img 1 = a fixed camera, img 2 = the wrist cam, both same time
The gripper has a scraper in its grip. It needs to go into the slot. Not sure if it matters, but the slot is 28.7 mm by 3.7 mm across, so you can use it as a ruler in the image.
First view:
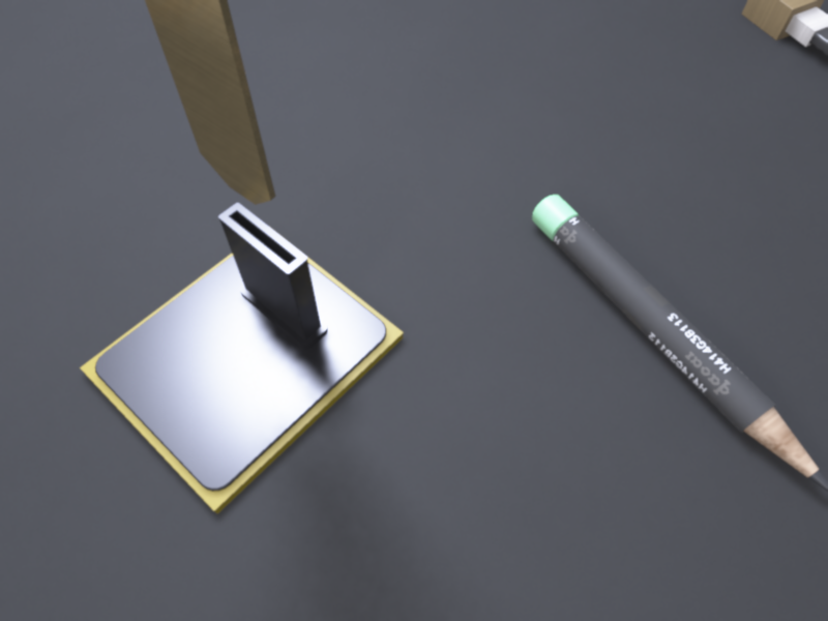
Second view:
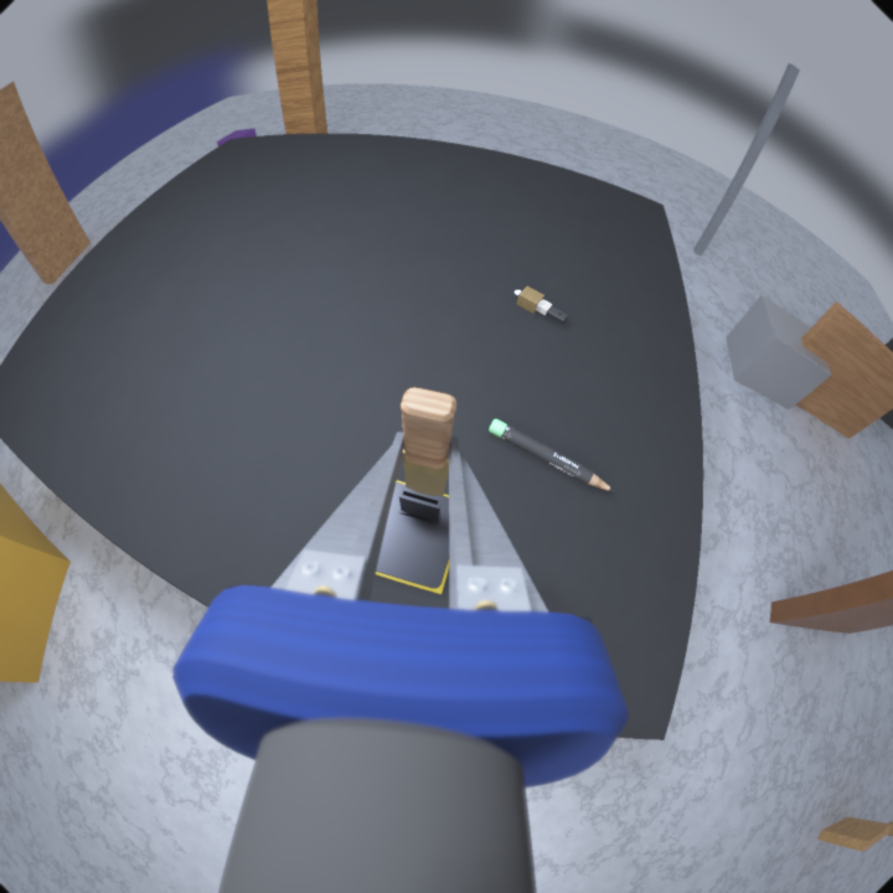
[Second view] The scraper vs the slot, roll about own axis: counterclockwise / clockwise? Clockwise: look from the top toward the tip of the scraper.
Counterclockwise
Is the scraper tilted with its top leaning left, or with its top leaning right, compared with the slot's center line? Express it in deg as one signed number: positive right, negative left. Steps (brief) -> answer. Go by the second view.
Tip at [424, 493]
50 mm back along its center line: [425, 467]
If it were straight, that would be at [425, 467]
The difference has a component of 0.0 px right
At about 1.69 px/mm, that's 0.0 / 1.69 = 0.0 mm
Its top leans asin(0.0 / 50) = 0° that way
Final answer: 0
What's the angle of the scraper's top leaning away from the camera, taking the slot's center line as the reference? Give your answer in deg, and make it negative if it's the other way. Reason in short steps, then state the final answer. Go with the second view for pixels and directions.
If it were straight, the scraper would be seen about 18° from end-on
It's seen about 18° from end-on
Its top leans 18 - 18 = 0°
Final answer: 0
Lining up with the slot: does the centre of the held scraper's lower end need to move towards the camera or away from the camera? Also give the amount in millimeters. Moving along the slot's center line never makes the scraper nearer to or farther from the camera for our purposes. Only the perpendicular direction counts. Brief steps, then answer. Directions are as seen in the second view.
The second view: tip at [424, 493], slot at [420, 497]
The first view: tip at [243, 194], slot at [261, 236]
Let g be the gap along the axis, d the offset away from the second view's camera, and s the offset to the right in the second view
s ≈ 3.2 mm
In the second view it looks 2.9 mm out along the axis: 0.31 g + 0.95 d - 0.02 s = 2.9
In the first view it looks 12.2 mm out along the axis: 0.65 g + 0.53 d - 0.55 s = 12.2
Solving: g = 25.8 mm, d = -5.3 mm
Final answer: Away, 5.3 mm
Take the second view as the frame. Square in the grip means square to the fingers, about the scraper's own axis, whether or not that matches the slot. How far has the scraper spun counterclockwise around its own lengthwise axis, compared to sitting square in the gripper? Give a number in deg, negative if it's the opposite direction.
-9
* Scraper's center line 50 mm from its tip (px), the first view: [193, 32]
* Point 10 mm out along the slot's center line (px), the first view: [255, 215]
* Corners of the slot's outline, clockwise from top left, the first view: [227, 216], [236, 209], [297, 258], [288, 265]
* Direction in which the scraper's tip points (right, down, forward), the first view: [-0.01, 0.53, 0.85]
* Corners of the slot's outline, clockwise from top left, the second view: [403, 490], [438, 500], [437, 505], [402, 494]
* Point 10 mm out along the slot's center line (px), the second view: [420, 493]
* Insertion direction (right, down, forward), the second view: [-0.06, 0.42, 0.90]
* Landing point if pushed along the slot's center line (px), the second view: [424, 504]
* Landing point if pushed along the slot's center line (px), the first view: [261, 252]
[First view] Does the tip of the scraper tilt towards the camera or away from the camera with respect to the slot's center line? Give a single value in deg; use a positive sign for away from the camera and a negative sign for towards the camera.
0
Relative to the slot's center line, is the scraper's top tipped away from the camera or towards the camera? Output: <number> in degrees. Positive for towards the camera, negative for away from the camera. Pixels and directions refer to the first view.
0
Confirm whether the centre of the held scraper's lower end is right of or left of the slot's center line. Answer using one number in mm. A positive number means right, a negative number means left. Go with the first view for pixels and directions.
-1.6
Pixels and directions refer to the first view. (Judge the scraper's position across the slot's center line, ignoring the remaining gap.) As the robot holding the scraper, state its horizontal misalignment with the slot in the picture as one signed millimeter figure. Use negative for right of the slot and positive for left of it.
+1.6 mm
